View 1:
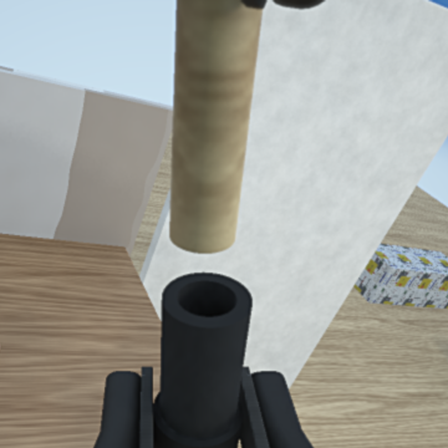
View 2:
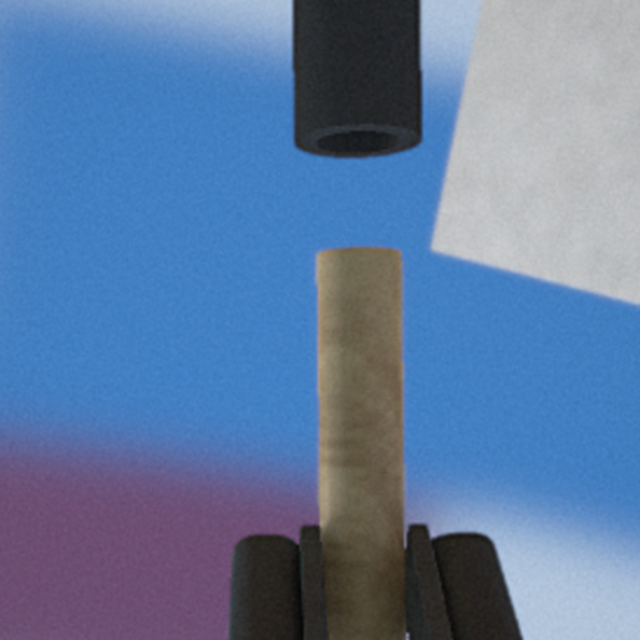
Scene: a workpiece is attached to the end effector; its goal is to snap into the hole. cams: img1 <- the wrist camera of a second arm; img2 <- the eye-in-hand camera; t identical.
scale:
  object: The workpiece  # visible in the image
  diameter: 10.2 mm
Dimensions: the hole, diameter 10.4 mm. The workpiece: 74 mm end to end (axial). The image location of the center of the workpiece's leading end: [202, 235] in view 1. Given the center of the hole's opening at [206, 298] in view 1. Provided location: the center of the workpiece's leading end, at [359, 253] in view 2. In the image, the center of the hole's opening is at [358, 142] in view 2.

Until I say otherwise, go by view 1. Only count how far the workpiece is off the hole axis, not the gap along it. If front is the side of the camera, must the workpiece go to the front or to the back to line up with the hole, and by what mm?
To the back, 2.8 mm.
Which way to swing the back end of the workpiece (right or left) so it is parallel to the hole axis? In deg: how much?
0 degrees
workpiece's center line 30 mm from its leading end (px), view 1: [218, 18]
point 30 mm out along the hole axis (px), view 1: [221, 128]
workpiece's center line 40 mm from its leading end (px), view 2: [363, 588]
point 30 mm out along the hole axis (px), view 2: [361, 386]
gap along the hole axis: 14.2 mm
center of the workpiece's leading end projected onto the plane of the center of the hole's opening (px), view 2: [357, 135]
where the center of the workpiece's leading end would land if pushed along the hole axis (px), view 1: [197, 307]
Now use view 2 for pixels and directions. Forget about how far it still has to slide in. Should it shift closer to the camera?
No
